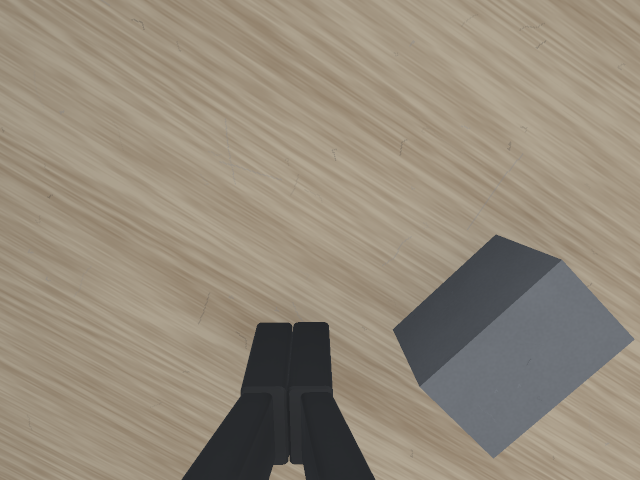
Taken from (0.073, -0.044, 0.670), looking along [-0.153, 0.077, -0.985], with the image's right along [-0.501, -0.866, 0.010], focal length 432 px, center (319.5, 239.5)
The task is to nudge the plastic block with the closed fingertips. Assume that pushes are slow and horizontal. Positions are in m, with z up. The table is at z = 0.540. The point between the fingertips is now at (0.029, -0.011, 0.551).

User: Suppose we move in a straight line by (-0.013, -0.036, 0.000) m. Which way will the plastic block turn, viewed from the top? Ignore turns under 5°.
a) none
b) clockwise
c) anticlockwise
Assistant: a
